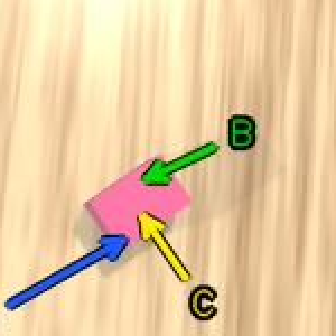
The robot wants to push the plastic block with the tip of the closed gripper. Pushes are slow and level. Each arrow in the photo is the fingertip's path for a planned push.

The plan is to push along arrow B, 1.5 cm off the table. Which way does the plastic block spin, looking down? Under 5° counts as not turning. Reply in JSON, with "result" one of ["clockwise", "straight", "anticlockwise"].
{"result": "anticlockwise"}
